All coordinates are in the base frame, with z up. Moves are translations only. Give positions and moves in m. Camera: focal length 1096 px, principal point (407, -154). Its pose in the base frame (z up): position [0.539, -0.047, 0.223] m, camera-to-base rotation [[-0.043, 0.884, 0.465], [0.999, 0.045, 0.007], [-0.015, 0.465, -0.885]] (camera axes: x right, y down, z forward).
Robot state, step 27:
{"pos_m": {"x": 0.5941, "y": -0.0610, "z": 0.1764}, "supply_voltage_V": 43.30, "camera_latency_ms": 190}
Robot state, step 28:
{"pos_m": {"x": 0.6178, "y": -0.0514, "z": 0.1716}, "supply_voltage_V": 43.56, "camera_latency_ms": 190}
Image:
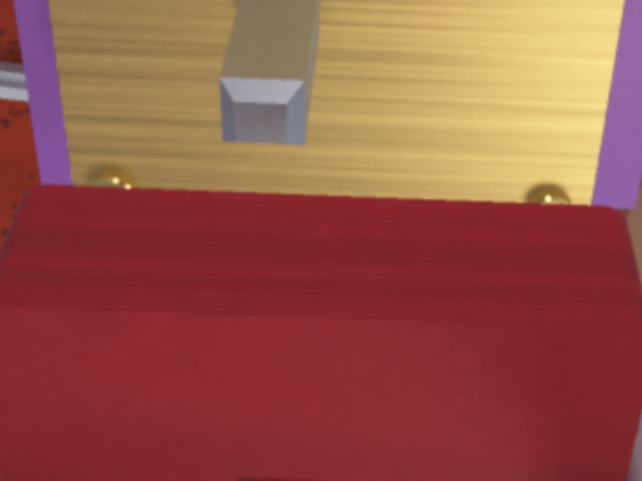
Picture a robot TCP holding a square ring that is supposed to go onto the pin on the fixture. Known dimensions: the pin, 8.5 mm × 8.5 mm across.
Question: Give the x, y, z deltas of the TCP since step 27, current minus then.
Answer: {"x": 0.0237, "y": 0.0096, "z": -0.0048}
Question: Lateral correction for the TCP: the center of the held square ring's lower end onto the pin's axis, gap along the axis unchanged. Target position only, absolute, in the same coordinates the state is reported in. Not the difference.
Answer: {"x": 0.6165, "y": -0.0601, "z": 0.1716}
